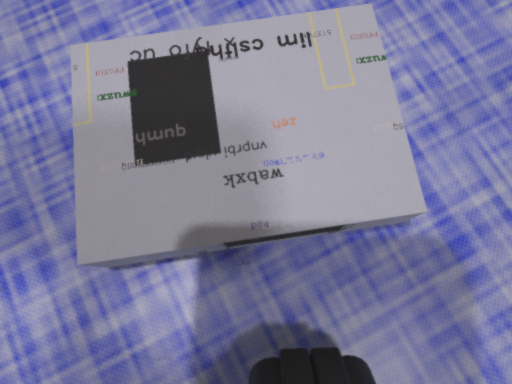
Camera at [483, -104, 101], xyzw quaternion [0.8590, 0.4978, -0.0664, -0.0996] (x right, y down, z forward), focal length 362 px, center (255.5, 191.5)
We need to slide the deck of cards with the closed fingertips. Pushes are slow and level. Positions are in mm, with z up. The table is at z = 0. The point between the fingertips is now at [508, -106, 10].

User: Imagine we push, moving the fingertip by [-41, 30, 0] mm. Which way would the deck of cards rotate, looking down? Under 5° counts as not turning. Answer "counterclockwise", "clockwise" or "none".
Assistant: counterclockwise

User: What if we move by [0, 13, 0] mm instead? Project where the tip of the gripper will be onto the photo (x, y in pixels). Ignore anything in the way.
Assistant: [356, 353]
